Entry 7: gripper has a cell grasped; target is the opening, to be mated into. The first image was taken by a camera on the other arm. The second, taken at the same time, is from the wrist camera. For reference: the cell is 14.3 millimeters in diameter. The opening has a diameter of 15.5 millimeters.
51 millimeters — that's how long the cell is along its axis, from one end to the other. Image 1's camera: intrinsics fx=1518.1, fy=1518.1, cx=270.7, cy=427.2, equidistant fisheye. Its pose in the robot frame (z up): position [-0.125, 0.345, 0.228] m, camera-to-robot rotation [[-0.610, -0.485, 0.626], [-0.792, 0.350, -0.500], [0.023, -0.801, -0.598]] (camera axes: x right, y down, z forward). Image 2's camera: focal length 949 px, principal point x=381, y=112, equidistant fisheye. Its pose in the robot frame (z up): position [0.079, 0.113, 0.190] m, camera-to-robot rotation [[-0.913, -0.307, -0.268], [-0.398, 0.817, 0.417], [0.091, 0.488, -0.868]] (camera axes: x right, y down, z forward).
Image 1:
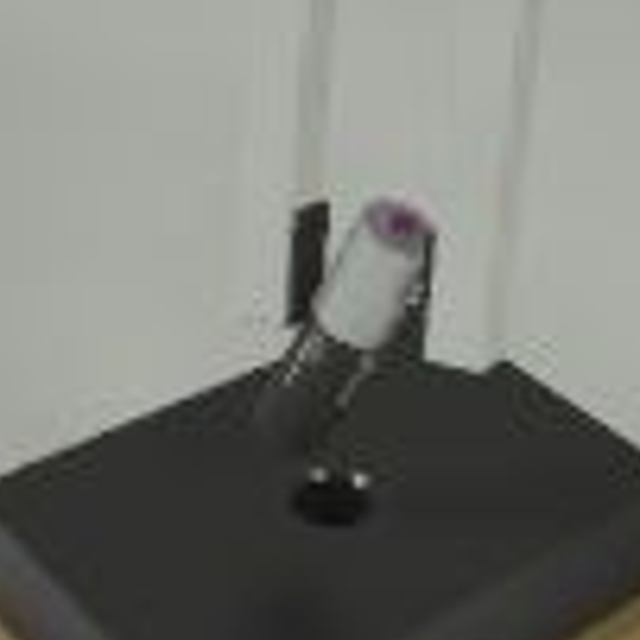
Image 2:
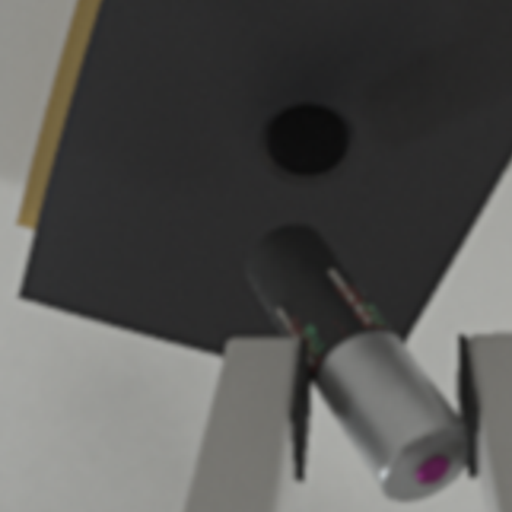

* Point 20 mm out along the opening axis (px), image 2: x=310, y=208
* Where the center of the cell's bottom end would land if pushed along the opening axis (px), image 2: x=284, y=188
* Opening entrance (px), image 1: x=332, y=496
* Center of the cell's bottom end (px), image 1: x=291, y=426
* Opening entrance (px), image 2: x=307, y=144
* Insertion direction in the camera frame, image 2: [-0.09, -0.49, 0.87]
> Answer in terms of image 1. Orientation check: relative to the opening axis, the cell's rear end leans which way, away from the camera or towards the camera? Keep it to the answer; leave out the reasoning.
Towards
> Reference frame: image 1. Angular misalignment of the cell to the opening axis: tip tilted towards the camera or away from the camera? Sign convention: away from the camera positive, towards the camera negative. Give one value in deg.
10
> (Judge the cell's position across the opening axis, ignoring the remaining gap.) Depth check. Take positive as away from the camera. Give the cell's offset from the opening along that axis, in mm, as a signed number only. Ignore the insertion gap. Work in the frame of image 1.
-6
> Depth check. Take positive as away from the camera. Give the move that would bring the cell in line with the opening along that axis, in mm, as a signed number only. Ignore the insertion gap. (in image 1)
+6
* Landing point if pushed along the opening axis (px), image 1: x=287, y=515
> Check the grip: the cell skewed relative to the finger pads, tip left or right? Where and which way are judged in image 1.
Left
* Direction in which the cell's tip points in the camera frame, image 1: [-0.34, 0.63, 0.70]
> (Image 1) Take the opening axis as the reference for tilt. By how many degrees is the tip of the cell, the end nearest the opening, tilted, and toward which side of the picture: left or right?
19° to the left
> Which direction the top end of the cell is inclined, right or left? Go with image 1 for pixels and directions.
It is inclined to the right.
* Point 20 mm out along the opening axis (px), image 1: x=337, y=412
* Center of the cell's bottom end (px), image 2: x=285, y=258
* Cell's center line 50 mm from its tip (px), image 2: x=430, y=467
